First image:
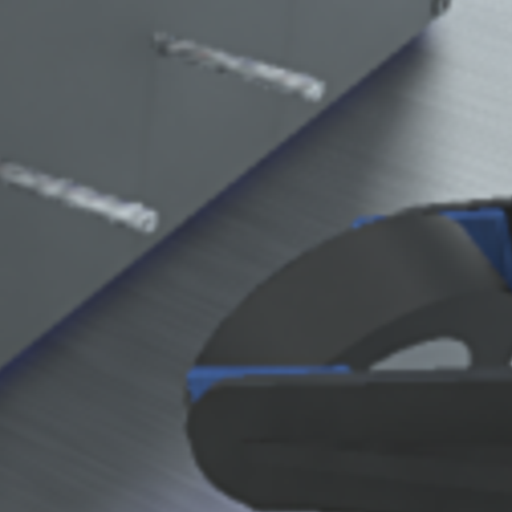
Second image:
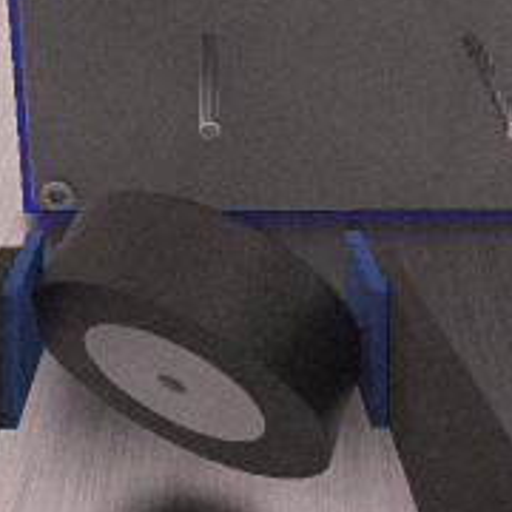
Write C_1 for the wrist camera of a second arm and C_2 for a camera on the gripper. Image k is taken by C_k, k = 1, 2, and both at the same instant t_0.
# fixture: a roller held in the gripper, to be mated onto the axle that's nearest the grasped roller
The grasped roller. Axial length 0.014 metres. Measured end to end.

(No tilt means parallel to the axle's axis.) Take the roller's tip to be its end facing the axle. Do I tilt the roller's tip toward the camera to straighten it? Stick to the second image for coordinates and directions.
No.
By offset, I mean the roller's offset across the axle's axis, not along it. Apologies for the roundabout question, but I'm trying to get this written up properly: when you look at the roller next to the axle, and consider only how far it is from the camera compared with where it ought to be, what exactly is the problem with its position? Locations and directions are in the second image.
It's too far from the camera
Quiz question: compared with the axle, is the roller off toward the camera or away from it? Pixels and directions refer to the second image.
Away from it
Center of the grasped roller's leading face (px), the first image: [324, 327]
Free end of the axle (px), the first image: [151, 222]
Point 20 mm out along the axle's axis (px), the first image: [283, 268]
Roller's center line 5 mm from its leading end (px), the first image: [344, 355]
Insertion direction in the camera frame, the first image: [-0.83, -0.33, 0.45]
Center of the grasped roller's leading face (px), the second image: [215, 287]
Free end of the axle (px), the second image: [209, 132]
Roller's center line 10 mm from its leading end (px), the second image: [185, 355]
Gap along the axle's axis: 26.5 mm
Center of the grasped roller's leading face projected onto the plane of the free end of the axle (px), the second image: [212, 167]
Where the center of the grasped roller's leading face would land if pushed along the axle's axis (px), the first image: [151, 265]
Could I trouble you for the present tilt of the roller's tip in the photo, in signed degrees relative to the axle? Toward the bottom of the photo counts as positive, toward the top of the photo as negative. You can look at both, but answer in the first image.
-30°
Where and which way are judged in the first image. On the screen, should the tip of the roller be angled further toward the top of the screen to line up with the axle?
No
